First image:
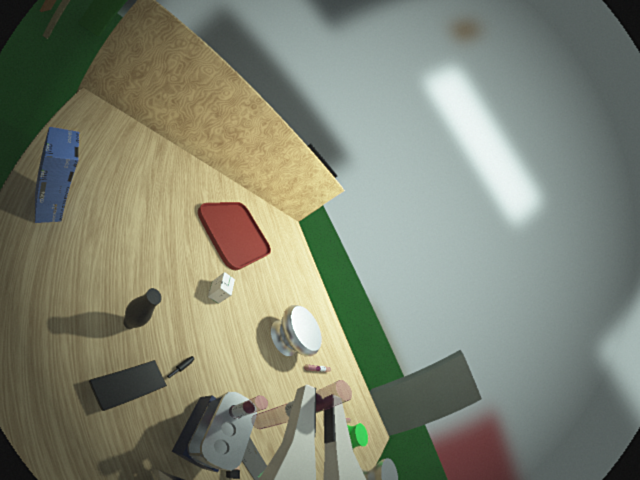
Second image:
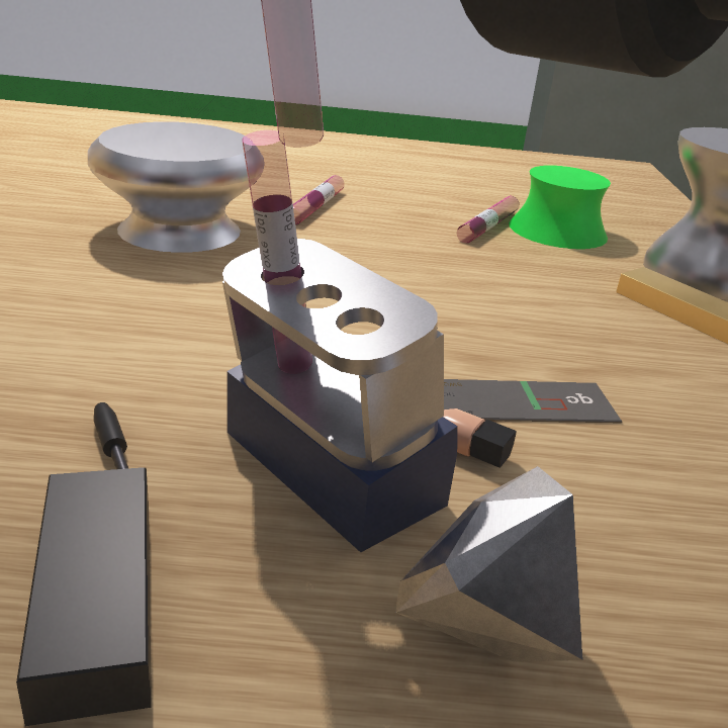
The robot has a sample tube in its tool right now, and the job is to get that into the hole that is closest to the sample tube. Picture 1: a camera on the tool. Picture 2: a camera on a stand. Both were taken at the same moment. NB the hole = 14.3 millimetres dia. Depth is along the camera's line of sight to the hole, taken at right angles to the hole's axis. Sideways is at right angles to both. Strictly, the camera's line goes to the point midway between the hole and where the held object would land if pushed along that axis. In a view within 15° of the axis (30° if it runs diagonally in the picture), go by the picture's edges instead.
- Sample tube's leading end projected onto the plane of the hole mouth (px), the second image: [319, 296]
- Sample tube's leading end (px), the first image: [258, 421]
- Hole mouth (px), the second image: [319, 296]
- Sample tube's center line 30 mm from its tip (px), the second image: [288, 21]
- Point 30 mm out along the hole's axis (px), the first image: [245, 425]
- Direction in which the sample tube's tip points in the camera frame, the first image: [-0.68, 0.66, 0.32]
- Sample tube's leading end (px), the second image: [301, 139]
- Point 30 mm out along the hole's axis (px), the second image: [309, 206]
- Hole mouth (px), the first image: [228, 429]
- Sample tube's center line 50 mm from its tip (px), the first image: [302, 407]
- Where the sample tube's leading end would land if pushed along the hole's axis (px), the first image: [228, 429]
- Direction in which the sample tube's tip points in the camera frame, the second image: [0.06, 0.79, 0.60]
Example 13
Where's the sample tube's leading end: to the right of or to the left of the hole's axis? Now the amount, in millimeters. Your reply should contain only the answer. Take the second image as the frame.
0 mm
